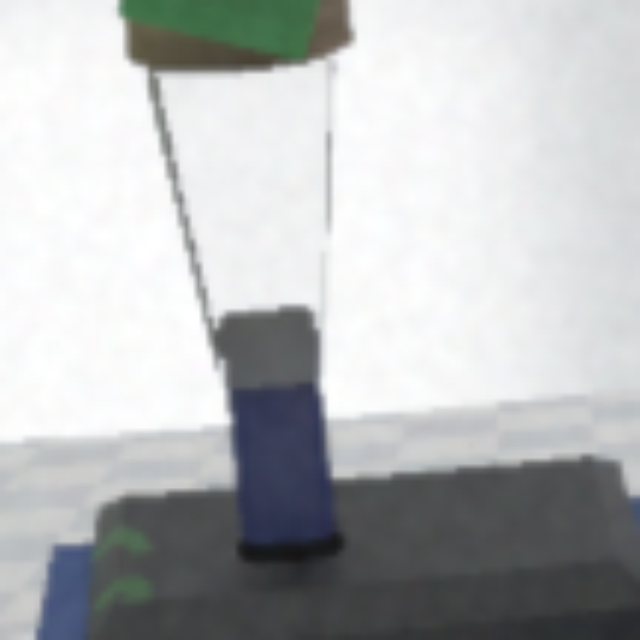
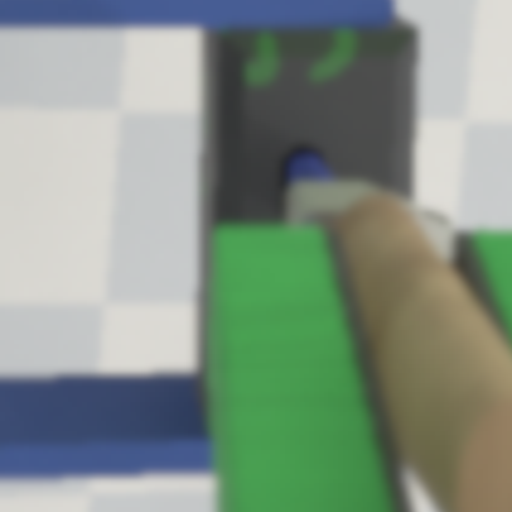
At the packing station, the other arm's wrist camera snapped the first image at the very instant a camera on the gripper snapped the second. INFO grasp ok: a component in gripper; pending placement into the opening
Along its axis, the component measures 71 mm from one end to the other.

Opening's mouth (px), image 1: [290, 544]
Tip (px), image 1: [288, 530]
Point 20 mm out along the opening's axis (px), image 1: [261, 267]
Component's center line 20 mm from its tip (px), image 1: [259, 250]
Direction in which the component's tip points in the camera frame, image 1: [0.06, 0.94, 0.32]
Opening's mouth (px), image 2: [303, 187]
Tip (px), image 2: [305, 190]
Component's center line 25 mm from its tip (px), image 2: [355, 262]
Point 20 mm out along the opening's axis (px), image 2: [341, 242]
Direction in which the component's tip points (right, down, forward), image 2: [0.03, -0.13, 0.99]
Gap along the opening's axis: 1.1 mm
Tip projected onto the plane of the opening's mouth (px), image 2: [303, 187]
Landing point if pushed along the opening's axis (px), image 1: [290, 544]
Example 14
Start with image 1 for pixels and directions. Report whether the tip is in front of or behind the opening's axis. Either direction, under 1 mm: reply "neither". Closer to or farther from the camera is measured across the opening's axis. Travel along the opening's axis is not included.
neither
